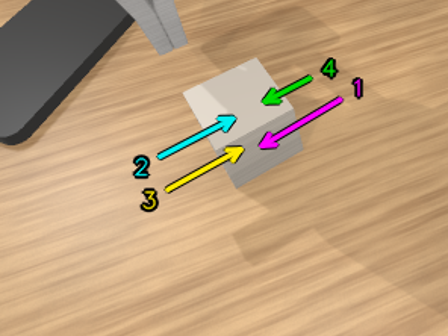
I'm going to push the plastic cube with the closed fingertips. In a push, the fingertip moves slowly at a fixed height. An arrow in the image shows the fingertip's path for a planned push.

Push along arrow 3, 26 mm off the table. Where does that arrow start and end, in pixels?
From [167, 189] to [240, 149]

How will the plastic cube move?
It slides, and turns counterclockwise by about 20° (seen from above).
